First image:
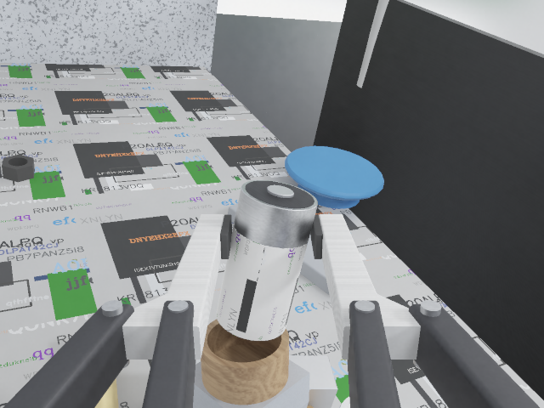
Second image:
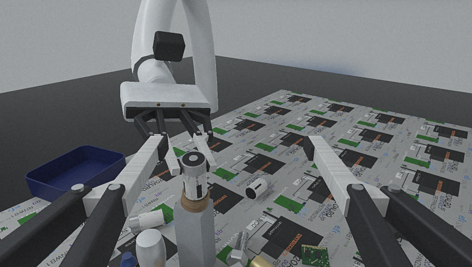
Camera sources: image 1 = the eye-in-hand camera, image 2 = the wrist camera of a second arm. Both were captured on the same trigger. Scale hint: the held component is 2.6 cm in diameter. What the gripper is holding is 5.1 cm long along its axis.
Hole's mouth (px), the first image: [244, 337]
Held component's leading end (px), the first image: [251, 319]
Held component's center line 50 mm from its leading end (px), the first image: [279, 193]
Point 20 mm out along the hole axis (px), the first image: [243, 290]
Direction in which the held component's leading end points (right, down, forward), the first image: [-0.21, 0.91, 0.36]
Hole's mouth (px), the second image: [196, 192]
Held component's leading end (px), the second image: [195, 191]
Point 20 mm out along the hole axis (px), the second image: [198, 179]
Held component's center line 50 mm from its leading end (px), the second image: [193, 158]
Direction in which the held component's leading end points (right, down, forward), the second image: [-0.03, 0.81, 0.59]
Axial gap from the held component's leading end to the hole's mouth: 5 mm
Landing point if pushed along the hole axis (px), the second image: [195, 195]
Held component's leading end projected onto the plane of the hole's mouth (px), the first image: [251, 331]
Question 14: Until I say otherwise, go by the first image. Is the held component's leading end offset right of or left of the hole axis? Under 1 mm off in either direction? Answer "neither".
Right
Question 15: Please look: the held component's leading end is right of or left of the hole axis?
Right
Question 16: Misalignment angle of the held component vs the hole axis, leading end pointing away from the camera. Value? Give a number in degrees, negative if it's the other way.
-1
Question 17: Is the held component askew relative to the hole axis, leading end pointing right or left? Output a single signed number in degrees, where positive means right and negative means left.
-12
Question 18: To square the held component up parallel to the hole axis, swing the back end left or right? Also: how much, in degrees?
Left, 12°
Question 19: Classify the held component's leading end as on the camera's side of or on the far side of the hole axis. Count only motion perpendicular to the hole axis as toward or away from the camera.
Far side
